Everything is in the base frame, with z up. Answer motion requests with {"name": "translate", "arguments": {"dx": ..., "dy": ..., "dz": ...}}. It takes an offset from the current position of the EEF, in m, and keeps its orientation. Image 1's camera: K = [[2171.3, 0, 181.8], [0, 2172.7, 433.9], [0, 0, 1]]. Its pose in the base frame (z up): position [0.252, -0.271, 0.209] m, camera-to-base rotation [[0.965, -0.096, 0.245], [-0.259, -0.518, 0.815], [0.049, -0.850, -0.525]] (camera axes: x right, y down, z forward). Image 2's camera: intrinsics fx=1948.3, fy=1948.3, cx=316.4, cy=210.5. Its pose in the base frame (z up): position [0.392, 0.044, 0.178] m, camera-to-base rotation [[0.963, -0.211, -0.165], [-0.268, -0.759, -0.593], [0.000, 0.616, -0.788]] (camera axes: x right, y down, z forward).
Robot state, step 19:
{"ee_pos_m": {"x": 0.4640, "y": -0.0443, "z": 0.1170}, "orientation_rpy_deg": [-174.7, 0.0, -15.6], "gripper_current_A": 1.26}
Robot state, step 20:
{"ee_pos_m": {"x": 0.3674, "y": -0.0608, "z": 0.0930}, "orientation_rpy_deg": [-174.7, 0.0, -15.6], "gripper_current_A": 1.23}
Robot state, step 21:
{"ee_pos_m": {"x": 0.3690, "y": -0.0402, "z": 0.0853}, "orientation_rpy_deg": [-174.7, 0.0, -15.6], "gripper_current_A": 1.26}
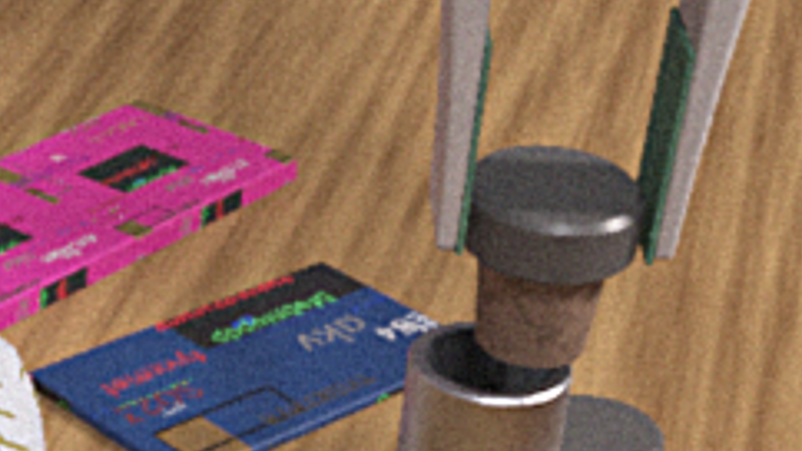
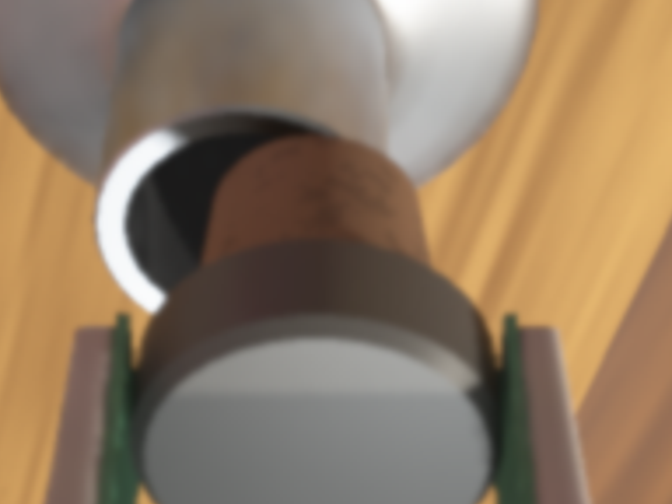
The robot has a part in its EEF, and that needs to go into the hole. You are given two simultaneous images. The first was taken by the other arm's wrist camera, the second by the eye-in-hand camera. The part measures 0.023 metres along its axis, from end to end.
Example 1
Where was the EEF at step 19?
{"x": 0.4640, "y": -0.0443, "z": 0.1170}
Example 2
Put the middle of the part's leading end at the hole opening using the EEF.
{"name": "translate", "arguments": {"dx": -0.0060, "dy": -0.0013, "dz": -0.0020}}
